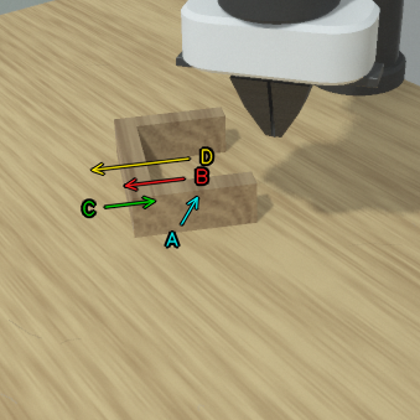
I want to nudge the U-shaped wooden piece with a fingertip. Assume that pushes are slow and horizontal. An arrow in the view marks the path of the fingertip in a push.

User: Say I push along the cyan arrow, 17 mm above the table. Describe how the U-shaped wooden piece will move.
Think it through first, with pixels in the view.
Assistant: The push goes from (181, 224) to (197, 197).
In the view, it goes mostly up.
The center of mass is at (165, 169).
The push's line passes right of the center of mass.
Pushing up, right of the center of mass, turns it counterclockwise.
Answer: It slides, and turns counterclockwise by about 10° (seen from above).
